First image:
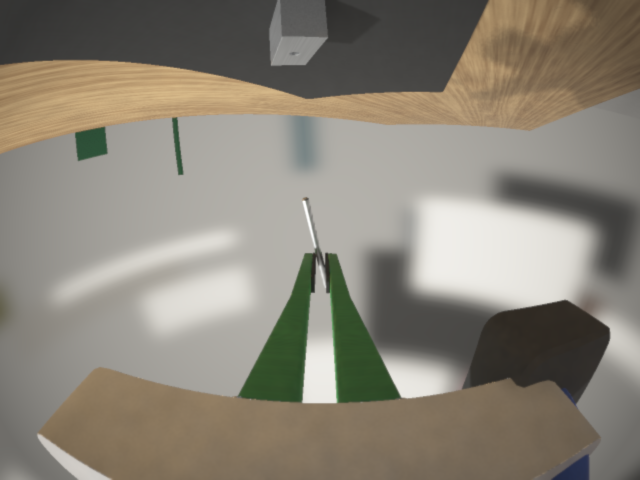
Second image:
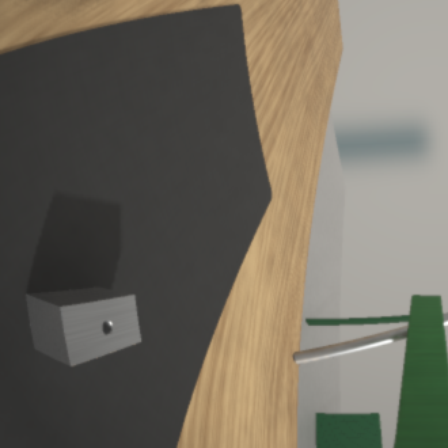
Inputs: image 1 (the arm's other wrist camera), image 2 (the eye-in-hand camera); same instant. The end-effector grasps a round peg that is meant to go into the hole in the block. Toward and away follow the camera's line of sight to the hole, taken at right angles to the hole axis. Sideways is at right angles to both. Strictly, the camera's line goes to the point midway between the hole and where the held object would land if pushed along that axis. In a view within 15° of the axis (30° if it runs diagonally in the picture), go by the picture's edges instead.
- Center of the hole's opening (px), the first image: (294, 53)
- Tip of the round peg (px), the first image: (304, 198)
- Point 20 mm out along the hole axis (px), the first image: (296, 87)
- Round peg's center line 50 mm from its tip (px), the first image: (322, 269)
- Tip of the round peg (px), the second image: (294, 358)
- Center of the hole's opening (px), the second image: (107, 327)
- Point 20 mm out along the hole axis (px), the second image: (142, 336)
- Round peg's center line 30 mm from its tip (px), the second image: (384, 338)
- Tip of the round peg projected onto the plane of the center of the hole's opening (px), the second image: (106, 328)
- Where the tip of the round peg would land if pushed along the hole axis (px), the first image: (294, 53)
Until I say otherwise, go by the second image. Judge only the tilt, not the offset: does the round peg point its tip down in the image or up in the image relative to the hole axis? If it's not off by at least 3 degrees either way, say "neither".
Down
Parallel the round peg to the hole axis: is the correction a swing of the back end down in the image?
Yes
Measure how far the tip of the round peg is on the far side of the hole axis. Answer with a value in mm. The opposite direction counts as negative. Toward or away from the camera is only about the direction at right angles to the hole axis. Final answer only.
-0.6
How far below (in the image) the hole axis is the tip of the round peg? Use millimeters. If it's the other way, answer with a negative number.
+0.4
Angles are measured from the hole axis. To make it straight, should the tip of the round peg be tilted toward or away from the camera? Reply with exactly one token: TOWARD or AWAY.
AWAY
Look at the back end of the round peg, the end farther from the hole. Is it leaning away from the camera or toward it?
Away
